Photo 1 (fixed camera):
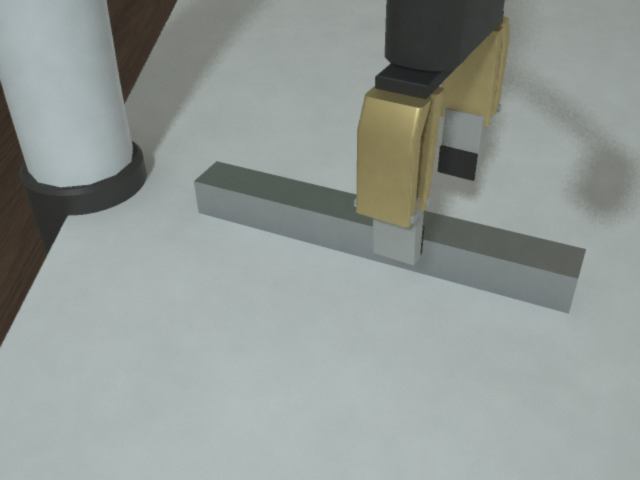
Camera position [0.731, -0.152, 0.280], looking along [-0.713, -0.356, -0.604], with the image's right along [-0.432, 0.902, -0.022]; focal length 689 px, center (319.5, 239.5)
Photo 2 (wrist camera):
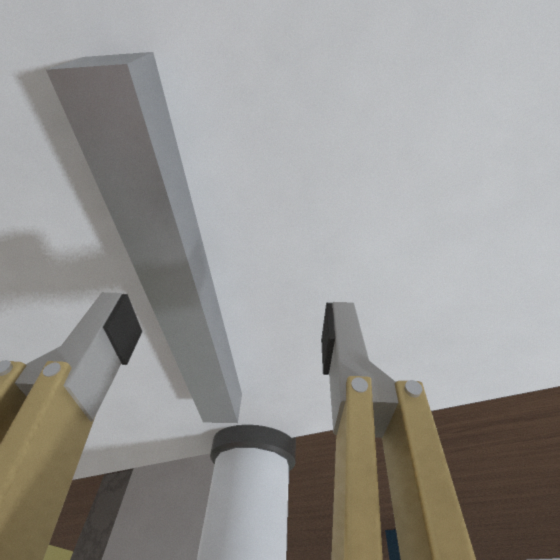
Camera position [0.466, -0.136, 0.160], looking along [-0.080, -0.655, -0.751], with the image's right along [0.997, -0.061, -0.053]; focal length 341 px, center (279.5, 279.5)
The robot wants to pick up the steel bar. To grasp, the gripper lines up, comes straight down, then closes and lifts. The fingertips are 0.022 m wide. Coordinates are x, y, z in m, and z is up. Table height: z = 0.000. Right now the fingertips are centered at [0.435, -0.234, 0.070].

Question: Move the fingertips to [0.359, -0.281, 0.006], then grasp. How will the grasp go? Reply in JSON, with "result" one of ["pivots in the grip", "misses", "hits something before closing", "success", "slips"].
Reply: {"result": "hits something before closing"}
